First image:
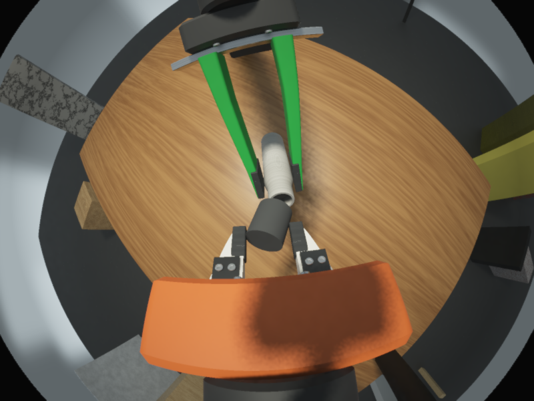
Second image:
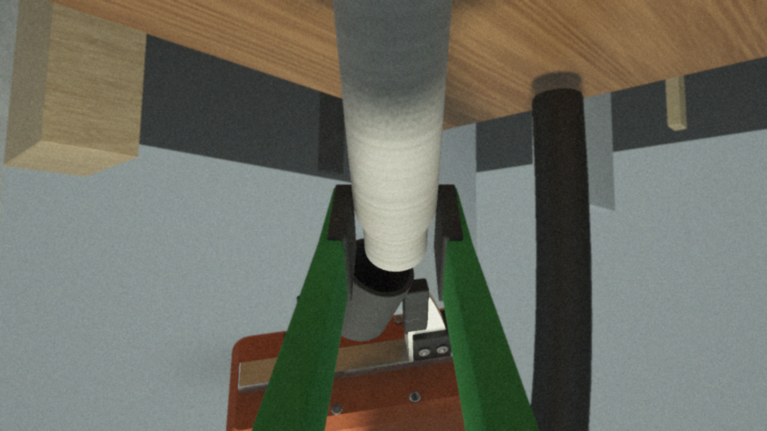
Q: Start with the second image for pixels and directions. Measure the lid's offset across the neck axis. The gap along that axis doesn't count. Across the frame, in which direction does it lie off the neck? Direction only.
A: left
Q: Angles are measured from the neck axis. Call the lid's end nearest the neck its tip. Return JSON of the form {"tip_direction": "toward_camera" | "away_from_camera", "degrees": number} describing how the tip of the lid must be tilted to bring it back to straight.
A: {"tip_direction": "toward_camera", "degrees": 3}
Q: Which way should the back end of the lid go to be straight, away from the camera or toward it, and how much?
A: Away from the camera, 3 degrees.
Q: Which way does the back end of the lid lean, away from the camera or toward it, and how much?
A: Toward the camera, 3 degrees.
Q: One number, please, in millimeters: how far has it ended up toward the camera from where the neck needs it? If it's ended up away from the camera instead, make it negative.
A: +1.3 mm
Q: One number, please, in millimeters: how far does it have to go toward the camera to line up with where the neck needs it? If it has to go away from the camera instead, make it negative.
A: -1.3 mm
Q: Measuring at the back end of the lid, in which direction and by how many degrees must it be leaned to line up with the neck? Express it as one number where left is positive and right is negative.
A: -21°
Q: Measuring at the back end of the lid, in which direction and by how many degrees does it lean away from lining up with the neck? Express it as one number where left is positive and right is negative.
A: +21°
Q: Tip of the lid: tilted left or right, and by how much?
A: Right by 21°
